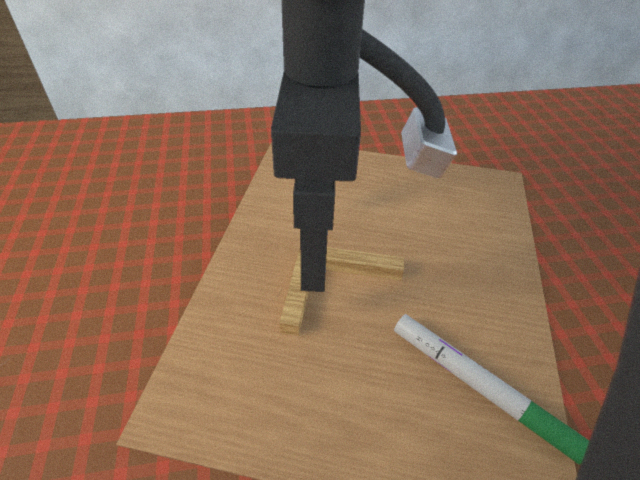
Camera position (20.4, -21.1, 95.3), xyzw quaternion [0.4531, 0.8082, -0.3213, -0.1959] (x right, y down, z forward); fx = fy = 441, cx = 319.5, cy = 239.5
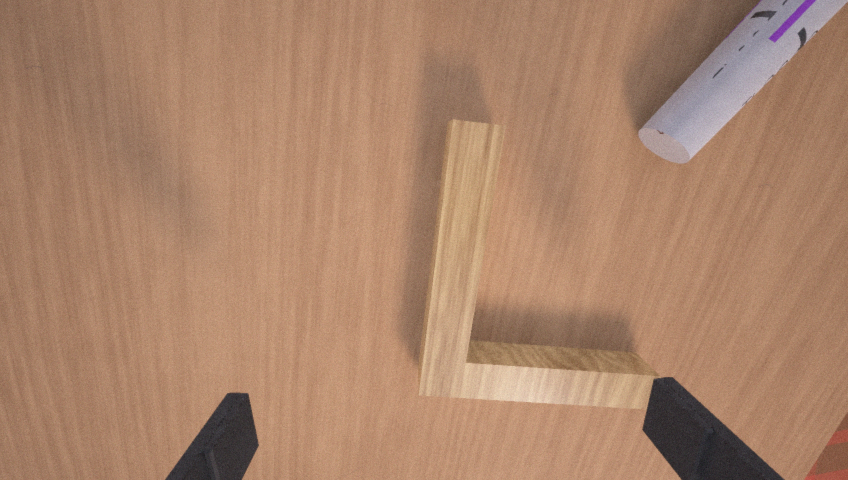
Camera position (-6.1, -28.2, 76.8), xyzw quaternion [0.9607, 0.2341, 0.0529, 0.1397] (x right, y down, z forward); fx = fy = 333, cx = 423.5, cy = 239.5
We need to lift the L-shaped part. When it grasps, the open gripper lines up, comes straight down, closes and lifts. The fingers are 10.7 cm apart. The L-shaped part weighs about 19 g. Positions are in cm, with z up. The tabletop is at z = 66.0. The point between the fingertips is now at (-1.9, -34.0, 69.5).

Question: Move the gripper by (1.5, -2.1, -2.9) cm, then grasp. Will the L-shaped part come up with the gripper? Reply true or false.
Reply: false

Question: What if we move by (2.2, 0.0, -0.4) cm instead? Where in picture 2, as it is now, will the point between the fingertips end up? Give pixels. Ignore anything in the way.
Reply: (516, 425)

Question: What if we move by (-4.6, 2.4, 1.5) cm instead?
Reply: (313, 295)

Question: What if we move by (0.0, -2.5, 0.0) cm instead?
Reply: (412, 473)

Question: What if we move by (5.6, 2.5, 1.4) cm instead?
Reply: (715, 461)

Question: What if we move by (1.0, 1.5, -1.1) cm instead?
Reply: (502, 358)

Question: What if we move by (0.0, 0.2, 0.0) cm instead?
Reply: (457, 405)

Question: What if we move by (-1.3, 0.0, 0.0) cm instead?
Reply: (412, 394)
